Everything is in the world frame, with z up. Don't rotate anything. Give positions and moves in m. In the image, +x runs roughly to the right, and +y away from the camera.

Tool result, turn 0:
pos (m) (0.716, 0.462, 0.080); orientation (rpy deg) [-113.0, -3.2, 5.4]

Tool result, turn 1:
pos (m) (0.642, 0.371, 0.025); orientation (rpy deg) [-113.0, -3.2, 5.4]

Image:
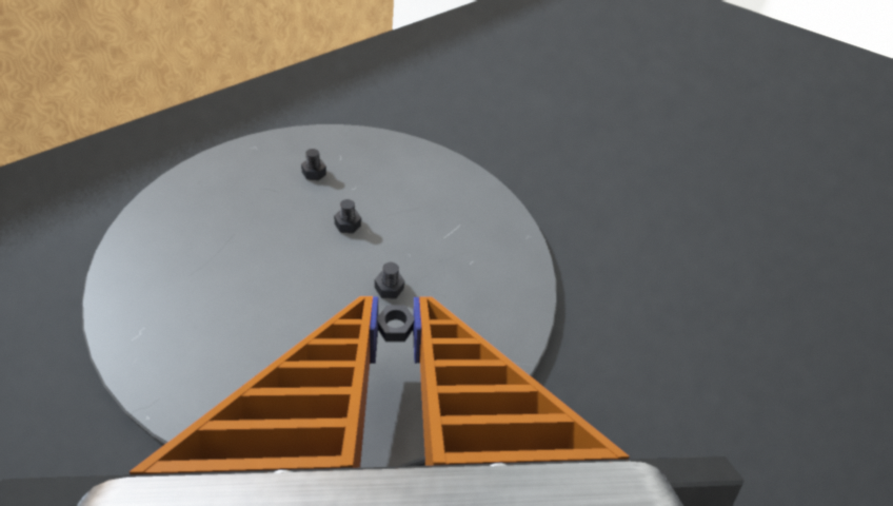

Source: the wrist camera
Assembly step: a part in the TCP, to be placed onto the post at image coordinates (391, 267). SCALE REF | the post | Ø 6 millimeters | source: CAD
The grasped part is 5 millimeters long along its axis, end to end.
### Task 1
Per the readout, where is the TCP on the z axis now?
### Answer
0.025 m

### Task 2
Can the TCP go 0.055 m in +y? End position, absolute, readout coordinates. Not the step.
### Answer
(0.642, 0.426, 0.025)

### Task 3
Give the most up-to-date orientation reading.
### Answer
[-113.0, -3.2, 5.4]
